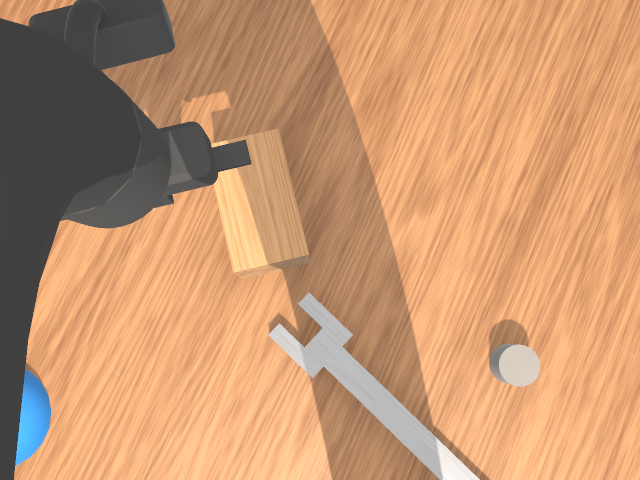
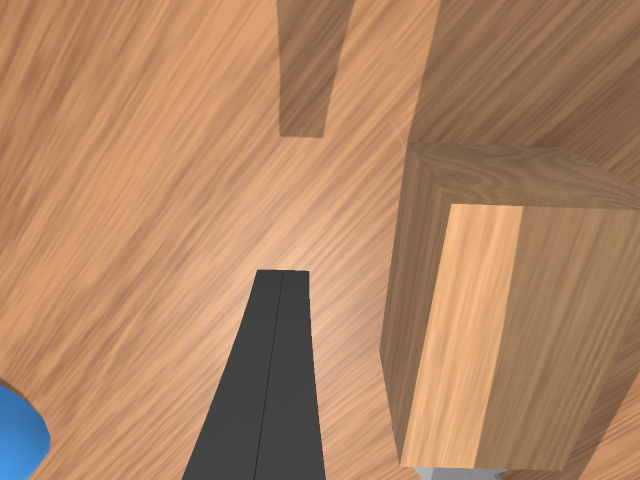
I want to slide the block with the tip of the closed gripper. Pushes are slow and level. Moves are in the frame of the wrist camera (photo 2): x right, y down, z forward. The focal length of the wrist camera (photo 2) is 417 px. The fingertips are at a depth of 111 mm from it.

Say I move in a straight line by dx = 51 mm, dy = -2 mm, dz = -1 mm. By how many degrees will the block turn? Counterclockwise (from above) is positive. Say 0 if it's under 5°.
-19

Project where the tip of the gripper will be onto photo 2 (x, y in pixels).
(476, 272)

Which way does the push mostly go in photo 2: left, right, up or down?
right

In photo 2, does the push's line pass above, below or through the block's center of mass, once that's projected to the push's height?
Above it
